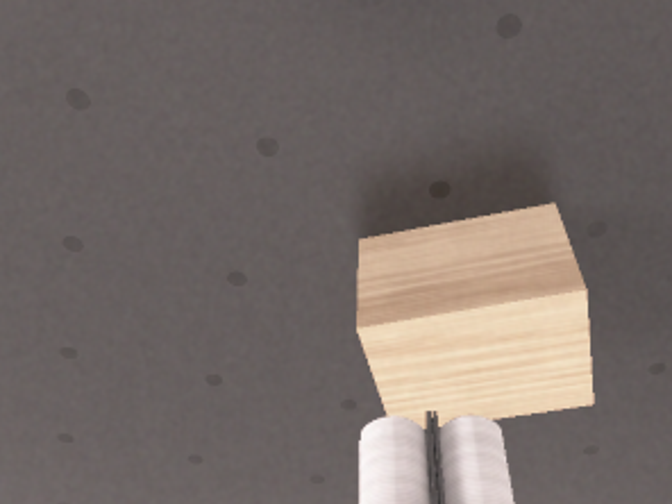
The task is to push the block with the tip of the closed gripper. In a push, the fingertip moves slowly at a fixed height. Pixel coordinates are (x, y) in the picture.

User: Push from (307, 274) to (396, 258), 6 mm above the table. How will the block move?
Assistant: It slides, and turns clockwise by about 20° (seen from above).

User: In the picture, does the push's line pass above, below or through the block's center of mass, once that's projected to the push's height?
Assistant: Above it

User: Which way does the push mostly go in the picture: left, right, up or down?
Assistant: right
